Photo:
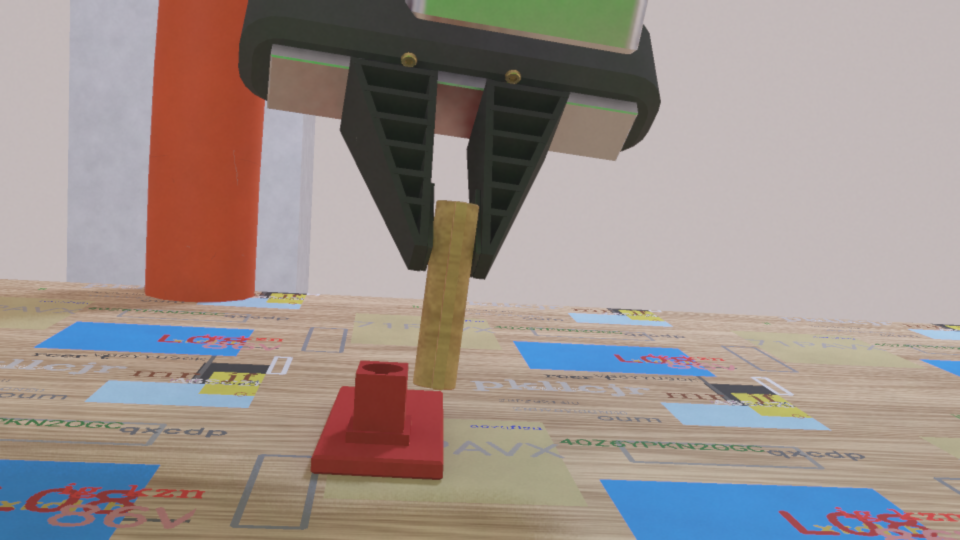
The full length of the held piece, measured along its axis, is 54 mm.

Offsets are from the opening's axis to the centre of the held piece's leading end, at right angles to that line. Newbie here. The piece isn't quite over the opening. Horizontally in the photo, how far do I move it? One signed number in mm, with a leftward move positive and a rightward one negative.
+16 mm
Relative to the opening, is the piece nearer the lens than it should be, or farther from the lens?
Nearer
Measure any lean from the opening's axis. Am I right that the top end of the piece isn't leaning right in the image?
No
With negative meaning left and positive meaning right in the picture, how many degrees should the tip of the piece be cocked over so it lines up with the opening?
4°
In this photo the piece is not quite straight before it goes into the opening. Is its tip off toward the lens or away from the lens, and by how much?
Toward the lens, 7°
